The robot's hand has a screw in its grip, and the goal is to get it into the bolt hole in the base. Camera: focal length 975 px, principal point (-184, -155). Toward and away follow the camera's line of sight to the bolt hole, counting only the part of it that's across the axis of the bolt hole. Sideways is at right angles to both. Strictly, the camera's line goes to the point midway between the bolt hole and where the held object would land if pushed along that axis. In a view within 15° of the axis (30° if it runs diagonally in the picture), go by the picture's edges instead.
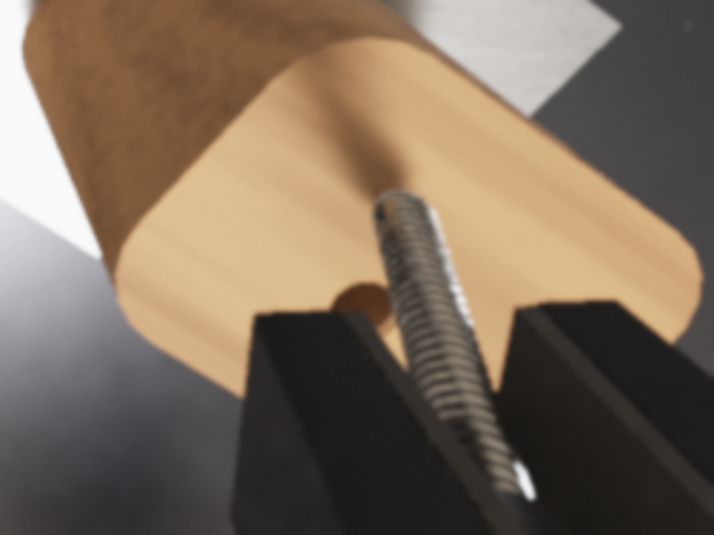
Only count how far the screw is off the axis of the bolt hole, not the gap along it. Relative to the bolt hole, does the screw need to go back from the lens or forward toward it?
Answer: Back from the lens, 7.6 mm.

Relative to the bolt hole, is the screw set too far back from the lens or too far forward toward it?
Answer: Too far forward toward the lens, 7.6 mm.

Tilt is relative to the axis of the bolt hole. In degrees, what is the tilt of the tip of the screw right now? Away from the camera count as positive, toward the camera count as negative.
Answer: +19°

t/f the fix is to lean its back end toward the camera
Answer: false
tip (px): (401, 213)
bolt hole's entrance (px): (365, 312)
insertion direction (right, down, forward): [-0.01, -0.29, 0.96]
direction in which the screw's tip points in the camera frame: [0.39, -0.18, 0.90]
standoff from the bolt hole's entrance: 1.7 mm
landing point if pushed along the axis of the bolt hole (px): (387, 198)
